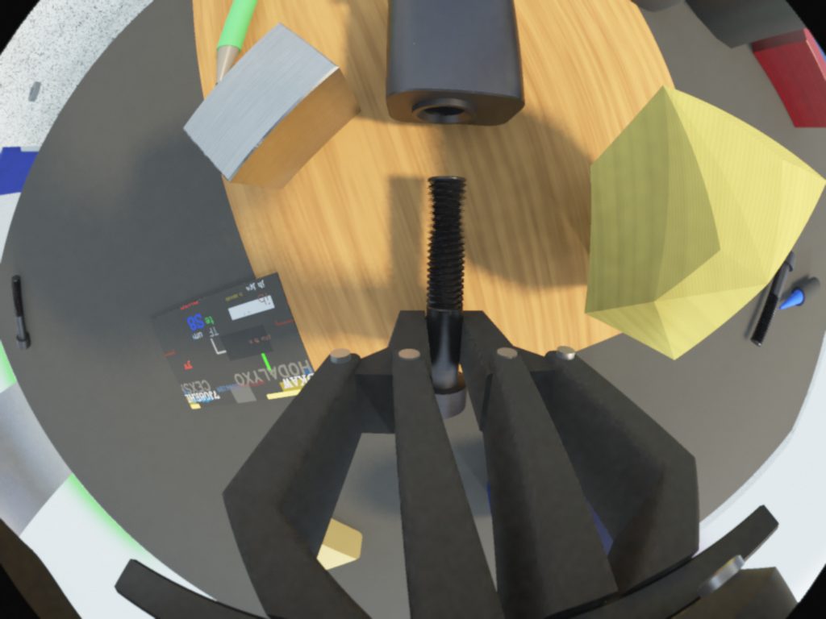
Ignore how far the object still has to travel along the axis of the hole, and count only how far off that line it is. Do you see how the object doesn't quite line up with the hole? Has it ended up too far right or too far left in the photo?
It's ended up too far right.
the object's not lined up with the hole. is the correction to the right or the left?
to the left
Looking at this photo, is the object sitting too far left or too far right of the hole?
It's sitting too far right.
